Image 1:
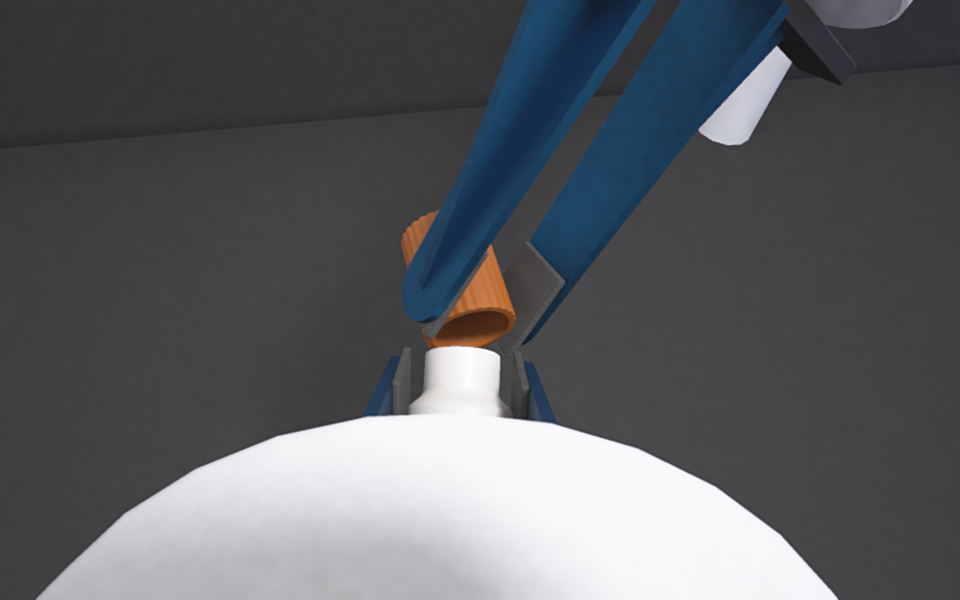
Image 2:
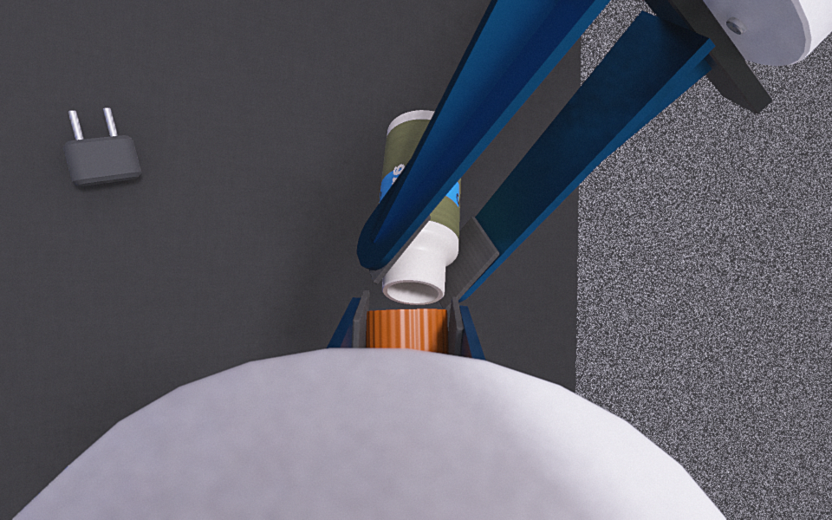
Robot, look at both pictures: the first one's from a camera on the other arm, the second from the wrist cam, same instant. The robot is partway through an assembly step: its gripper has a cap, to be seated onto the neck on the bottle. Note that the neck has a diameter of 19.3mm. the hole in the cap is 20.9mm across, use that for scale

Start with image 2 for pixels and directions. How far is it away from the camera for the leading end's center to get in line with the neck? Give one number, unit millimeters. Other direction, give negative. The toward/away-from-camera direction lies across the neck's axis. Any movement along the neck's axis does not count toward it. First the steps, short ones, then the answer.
Image 2: leading end at (406, 310), neck at (412, 293)
Image 1: leading end at (471, 331), neck at (462, 355)
Let g be the gap along the axis, d the offset away from image 2's camera, and s the offset to the right in image 2
s ≈ -1.6 mm
In image 2 it looks 5.4 mm out along the axis: 0.91 g + 0.41 d = 5.4
In image 1 it looks 1.9 mm across the axis (right is positive): -0.63 d - 0.78 s = 1.9
Solving: g = 6.4 mm, d = -1.0 mm
=> 1.0
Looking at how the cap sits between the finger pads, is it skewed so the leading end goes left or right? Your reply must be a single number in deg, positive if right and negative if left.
-6
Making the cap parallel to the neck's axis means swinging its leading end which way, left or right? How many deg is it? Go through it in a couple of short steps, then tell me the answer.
Leading end at (406, 310)
10 mm back along its center line: (407, 344)
If it were straight, that would be at (403, 342)
The difference has a component of 3.4 px right
At about 3.4 px/mm, that's 3.4 / 3.4 = 1.0 mm
Its back end leans asin(1.0 / 10) = 6° that way, so its leading end points left
=> 6 degrees right
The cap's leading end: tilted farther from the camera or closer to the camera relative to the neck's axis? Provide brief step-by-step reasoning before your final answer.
If it were straight, the cap would be seen about 68° from end-on
It's seen about 88° from end-on
Its back end leans 88 - 68 = 20° farther from the camera, so its leading end points closer to the camera
=> Closer
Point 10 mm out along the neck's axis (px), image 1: (464, 318)
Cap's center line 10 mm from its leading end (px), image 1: (461, 299)
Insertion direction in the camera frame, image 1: [-0.04, 0.95, -0.31]
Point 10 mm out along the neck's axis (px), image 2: (410, 323)
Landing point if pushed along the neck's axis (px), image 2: (407, 291)
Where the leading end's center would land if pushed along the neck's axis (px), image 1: (470, 355)
